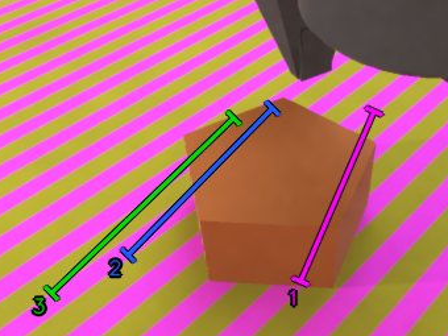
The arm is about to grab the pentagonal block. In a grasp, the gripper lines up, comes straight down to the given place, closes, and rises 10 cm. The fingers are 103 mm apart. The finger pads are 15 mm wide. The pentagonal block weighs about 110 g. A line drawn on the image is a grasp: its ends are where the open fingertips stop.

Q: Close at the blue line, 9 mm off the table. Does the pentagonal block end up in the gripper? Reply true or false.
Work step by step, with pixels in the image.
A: Open fingertips: (128, 255) and (272, 108)
Way in: clear.
The fingers overlap it by 25 mm from their tips.
They meet a corner or a slope.
That's too steep for friction to hold.
Answer: false
